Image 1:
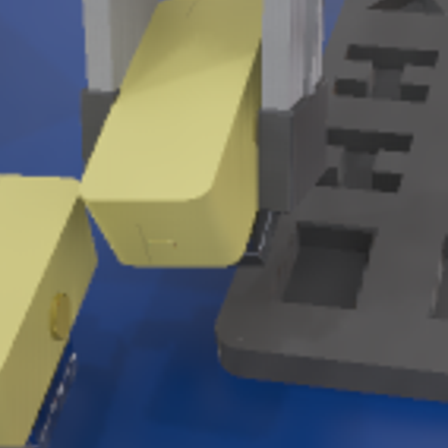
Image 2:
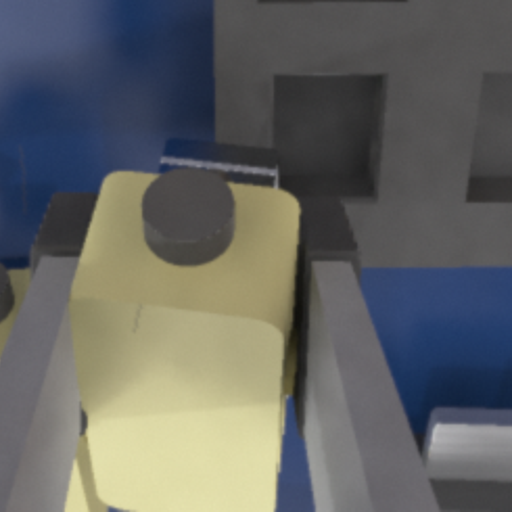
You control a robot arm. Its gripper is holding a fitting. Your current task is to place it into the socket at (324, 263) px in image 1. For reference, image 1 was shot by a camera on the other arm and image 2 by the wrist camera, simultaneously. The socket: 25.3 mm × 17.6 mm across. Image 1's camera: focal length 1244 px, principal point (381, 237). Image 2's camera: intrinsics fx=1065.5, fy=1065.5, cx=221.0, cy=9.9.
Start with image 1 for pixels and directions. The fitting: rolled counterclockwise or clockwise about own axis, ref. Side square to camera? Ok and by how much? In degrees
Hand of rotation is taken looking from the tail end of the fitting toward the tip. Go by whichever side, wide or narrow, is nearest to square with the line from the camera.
33° clockwise
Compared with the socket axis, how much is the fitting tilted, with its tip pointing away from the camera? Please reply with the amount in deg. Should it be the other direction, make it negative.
8
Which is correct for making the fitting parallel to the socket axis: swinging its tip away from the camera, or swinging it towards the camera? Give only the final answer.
towards
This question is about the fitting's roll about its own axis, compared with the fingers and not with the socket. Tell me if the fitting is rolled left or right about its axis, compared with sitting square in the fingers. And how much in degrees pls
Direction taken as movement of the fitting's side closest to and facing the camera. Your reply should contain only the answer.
2° right
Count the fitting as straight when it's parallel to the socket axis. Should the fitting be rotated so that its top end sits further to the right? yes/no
yes
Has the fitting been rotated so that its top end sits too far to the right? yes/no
no
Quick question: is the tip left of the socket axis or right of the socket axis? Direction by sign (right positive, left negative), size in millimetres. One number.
-16.9
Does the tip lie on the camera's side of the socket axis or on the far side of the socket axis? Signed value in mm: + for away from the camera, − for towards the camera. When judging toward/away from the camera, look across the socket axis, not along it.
3.2
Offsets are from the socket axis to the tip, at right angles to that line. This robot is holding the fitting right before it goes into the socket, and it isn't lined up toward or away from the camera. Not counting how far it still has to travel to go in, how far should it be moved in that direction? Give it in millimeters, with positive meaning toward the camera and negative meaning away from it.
+3.2 mm
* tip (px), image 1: (241, 222)
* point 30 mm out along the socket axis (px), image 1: (316, 152)
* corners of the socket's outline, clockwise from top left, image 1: (298, 222), (374, 229), (352, 307), (271, 298)
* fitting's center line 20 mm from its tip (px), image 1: (212, 159)
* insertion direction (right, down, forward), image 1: [0.02, 0.76, 0.65]
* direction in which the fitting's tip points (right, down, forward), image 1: [0.21, 0.62, 0.75]
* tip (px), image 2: (223, 193)
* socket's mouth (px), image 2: (325, 141)
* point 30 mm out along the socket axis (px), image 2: (344, 267)
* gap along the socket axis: 11.0 mm
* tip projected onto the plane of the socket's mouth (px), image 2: (223, 151)
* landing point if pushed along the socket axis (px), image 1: (246, 261)
